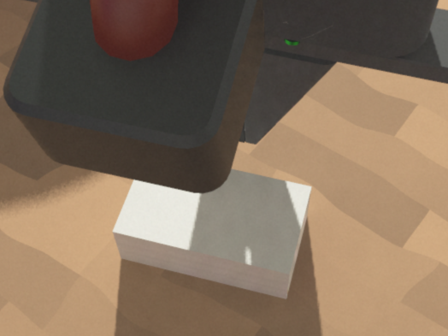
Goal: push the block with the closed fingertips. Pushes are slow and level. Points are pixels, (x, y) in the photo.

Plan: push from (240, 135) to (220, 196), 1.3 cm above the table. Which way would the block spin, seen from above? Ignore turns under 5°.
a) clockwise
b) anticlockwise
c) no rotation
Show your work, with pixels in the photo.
In the photo, it goes mostly down.
The center of mass is at (214, 222). Projected to the push's height, it's at (214, 217).
The push's line passes through the center of mass.
Pushing down, through the center of mass, slides it with almost no turn.
Answer: c
